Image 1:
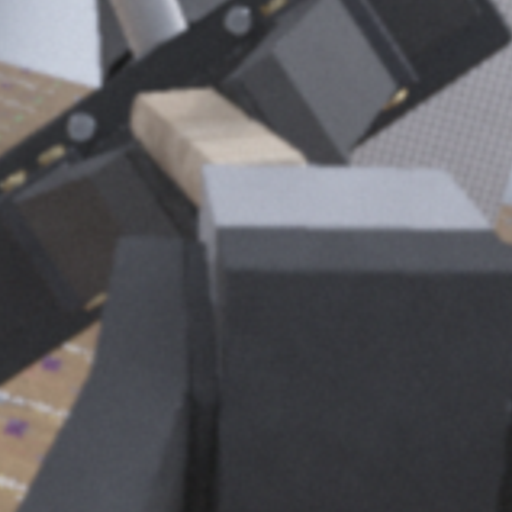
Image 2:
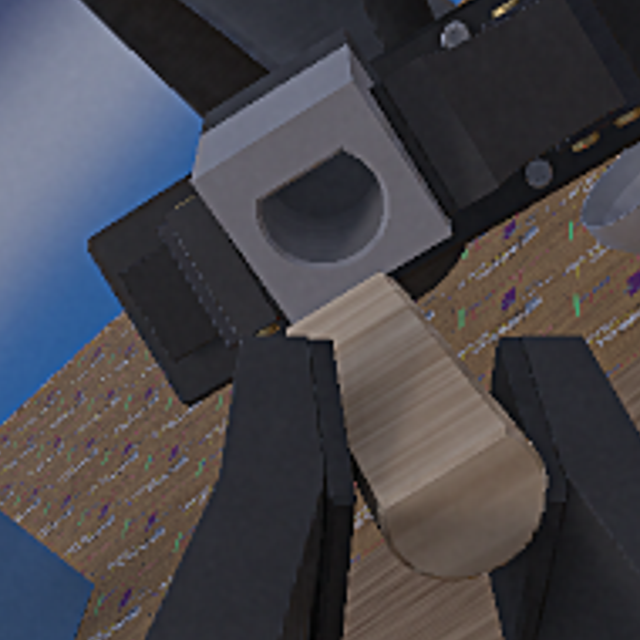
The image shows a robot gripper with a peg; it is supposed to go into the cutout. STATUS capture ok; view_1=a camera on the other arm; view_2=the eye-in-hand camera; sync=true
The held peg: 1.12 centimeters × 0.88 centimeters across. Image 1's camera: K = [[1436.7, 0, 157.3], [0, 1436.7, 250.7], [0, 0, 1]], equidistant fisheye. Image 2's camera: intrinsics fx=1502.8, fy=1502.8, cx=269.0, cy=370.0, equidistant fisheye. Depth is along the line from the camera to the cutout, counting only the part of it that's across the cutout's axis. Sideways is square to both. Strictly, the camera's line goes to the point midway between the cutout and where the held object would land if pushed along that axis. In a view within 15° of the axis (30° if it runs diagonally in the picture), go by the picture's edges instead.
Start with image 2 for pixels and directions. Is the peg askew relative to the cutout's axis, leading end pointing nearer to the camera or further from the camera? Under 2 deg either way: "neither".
Further

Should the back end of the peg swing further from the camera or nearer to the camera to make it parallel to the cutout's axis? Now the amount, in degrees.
Further, 5 deg

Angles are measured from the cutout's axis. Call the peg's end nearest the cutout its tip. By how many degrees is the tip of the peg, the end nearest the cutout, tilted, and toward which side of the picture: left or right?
11° to the left

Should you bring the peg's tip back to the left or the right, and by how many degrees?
The right, 11°

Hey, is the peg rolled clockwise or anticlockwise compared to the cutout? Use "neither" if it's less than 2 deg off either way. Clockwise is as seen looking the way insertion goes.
Clockwise

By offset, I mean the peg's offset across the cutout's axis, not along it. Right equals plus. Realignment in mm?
-2 mm
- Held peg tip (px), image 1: [259, 189]
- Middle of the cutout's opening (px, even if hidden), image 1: [317, 282]
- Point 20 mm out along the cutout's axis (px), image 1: [288, 211]
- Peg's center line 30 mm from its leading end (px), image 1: [185, 125]
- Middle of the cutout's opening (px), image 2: [322, 207]
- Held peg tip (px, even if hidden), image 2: [350, 329]
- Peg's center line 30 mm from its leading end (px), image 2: [444, 472]
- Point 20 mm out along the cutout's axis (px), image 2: [325, 282]
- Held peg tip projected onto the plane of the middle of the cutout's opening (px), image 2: [341, 206]
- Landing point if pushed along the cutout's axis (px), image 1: [296, 293]

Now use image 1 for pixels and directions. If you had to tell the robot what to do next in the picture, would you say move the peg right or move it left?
I'd say move it right.
